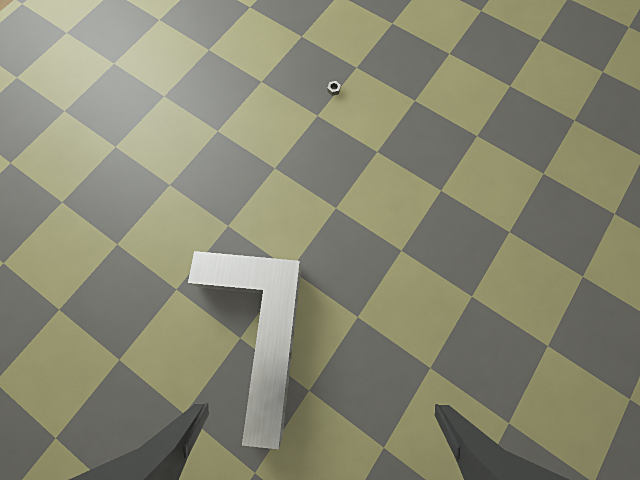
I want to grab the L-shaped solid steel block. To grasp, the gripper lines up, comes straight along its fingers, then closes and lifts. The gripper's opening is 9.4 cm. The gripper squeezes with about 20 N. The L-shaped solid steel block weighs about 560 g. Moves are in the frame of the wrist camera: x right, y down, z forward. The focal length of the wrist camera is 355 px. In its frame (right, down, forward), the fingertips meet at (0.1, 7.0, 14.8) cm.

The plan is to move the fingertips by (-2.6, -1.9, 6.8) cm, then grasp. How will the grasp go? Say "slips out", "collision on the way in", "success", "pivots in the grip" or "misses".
misses
